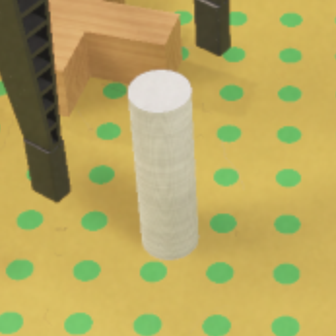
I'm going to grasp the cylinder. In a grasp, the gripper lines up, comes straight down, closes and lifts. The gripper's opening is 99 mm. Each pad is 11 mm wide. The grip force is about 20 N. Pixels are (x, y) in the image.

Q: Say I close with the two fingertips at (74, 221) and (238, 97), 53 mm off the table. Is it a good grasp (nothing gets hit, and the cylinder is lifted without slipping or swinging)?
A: Yes
